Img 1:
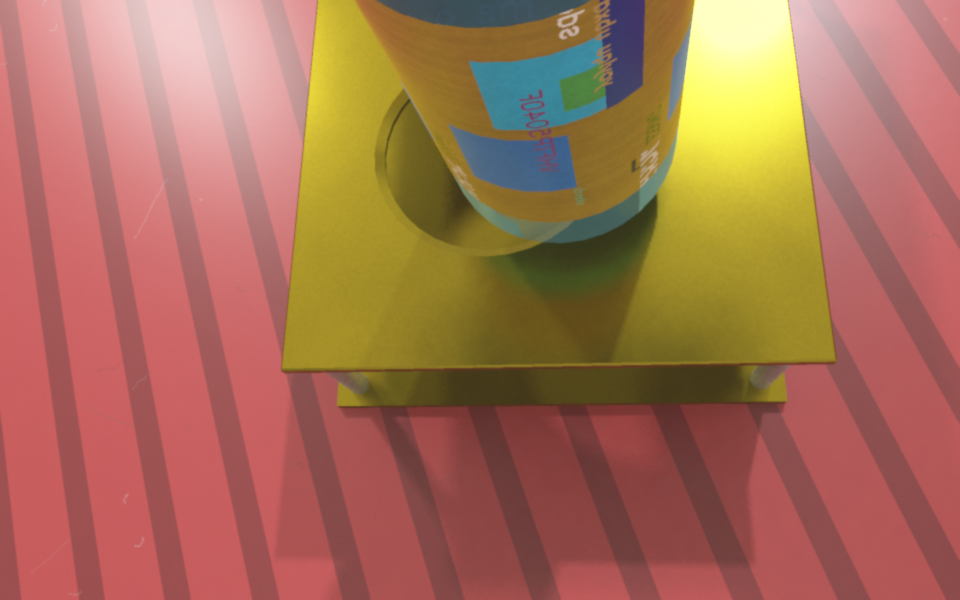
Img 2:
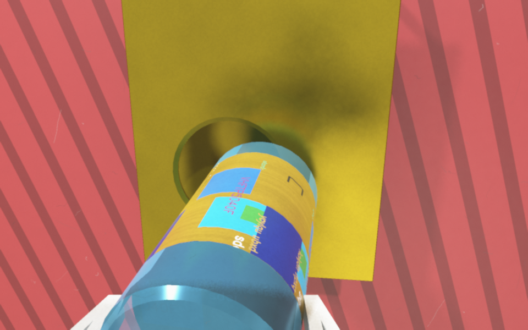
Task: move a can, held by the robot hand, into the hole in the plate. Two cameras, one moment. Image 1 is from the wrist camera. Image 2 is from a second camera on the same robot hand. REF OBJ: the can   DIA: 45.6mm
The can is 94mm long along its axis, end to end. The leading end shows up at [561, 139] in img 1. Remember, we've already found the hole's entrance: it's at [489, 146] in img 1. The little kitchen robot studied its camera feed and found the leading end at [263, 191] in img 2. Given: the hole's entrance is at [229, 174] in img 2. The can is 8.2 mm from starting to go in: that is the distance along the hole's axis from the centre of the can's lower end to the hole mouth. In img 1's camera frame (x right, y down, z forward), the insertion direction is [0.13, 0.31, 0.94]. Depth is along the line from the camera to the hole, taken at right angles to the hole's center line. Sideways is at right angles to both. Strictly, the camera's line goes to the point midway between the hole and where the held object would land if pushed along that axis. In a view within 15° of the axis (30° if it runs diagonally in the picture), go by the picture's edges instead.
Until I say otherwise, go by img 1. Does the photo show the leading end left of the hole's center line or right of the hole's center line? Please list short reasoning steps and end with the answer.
Leading end at [561, 139], hole at [489, 146]
Gap along the axis ≈ 8.2 mm
Pushed straight in, it lands at [562, 159]
Its miss has a component of 70.6 px right
Scale that way ≈ 4.64 px/mm
Offset = 70.6 / 4.64 = 15.2 mm
So: right
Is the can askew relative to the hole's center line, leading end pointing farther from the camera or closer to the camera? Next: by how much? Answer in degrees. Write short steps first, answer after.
If it were straight, the can would be seen about 30° from end-on
It's seen about 26° from end-on
Its rear end leans 30 - 26 = 4° closer to the camera, so its leading end points farther from the camera
So: 4° farther
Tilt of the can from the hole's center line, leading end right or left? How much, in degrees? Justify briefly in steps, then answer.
Leading end at [561, 139]
30 mm back along its center line: [546, 61]
If it were straight, that would be at [556, 46]
The difference has a component of 12.4 px left
At about 6.03 px/mm, that's 12.4 / 6.03 = 2.1 mm
Its rear end leans asin(2.1 / 30) = 4° that way, so its leading end points right
So: 4° right
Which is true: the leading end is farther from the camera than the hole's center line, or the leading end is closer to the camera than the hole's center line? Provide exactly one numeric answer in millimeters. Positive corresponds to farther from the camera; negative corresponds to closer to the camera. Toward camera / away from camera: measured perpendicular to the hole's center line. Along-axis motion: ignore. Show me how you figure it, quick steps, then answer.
Img 1: leading end at [561, 139], hole at [489, 146]
Img 2: leading end at [263, 191], hole at [229, 174]
Let g be the gap along the axis, d the offset away from img 1's camera, and s the offset to the right in img 1
s ≈ 15.2 mm
In img 1 it looks -2.0 mm out along the axis: 0.51 g + 0.86 d - 0.07 s = -2.0
In img 2 it looks -0.9 mm out along the axis: 0.37 g - 0.75 d - 0.55 s = -0.9
Solving: g = 8.2 mm, d = -5.9 mm
So: -5.9
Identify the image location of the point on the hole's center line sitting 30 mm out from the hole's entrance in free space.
[470, 62]
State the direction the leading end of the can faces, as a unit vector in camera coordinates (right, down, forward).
[0.19, 0.23, 0.95]
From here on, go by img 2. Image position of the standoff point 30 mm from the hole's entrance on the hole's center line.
[214, 200]
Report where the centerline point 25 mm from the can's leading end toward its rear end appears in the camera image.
[251, 220]
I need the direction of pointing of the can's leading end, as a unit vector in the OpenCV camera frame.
[0.17, -0.38, 0.91]
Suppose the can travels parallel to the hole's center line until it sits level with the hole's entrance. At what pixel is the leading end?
[265, 184]
